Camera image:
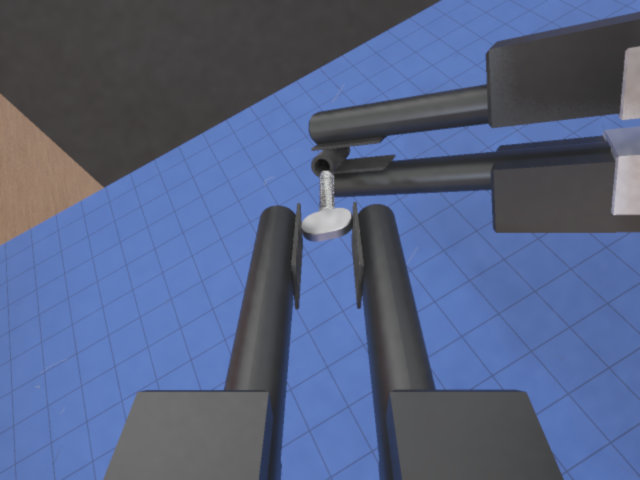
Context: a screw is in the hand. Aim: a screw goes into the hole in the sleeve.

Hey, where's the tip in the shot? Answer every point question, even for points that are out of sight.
x=326, y=176

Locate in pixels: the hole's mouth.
x=322, y=166

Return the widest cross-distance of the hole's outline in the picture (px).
17 px

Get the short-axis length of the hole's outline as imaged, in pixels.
15 px

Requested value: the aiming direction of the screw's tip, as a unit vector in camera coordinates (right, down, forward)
[0.02, -0.62, 0.78]

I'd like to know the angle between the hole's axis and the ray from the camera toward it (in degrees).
26°

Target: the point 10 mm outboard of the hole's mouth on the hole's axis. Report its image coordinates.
x=312, y=175

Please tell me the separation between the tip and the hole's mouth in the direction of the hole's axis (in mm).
3.8 mm

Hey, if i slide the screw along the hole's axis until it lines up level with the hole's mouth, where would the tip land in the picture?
x=329, y=173

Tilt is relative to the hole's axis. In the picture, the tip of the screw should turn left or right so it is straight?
right

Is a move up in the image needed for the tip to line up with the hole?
yes

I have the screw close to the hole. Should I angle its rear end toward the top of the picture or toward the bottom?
Top

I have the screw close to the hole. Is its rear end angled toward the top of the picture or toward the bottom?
Bottom
